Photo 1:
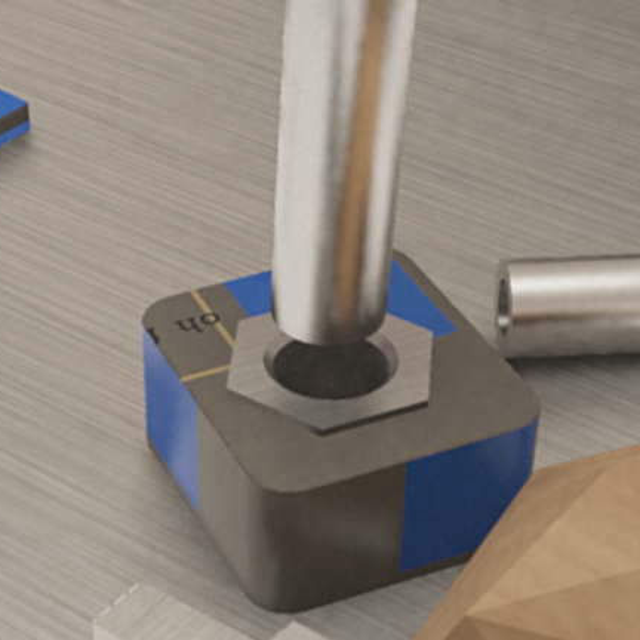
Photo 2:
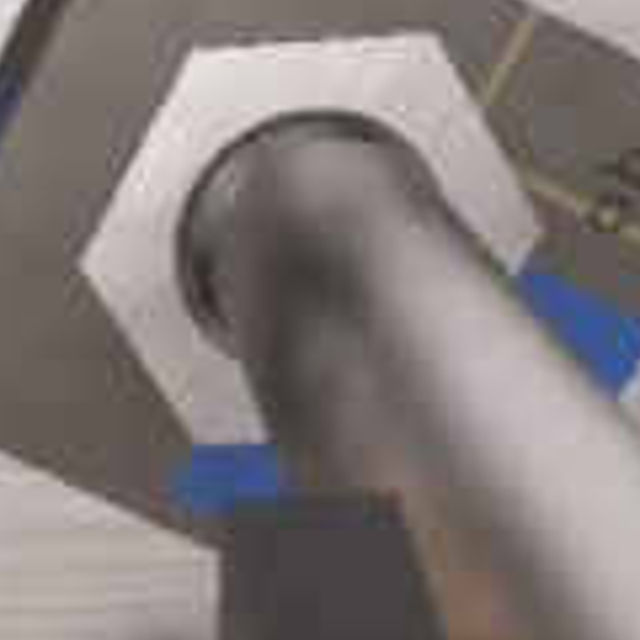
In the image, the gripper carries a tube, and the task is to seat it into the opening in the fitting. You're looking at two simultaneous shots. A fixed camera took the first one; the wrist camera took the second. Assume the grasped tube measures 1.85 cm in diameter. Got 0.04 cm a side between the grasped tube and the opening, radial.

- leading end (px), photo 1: (328, 310)
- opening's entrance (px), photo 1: (330, 359)
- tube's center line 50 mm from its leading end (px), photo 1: (349, 27)
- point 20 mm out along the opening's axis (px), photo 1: (334, 256)
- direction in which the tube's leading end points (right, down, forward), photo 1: [0.02, 0.73, 0.68]
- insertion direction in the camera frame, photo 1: [0.05, 0.75, 0.66]
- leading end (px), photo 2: (333, 260)
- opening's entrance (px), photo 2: (310, 246)
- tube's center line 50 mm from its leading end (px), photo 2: (449, 463)
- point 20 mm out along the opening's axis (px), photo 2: (355, 309)
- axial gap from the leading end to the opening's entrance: 10.5 mm
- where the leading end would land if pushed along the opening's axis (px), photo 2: (310, 230)
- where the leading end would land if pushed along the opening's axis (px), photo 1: (326, 363)

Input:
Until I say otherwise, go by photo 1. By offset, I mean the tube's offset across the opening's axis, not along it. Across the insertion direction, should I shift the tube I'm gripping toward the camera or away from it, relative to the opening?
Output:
I should shift it away from the camera.

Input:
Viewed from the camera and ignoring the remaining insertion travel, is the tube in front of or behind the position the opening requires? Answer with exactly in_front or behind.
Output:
in_front

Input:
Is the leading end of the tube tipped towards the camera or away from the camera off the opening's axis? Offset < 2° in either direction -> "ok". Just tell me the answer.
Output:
ok

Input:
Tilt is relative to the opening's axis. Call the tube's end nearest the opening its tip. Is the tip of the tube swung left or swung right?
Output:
It's swung left.
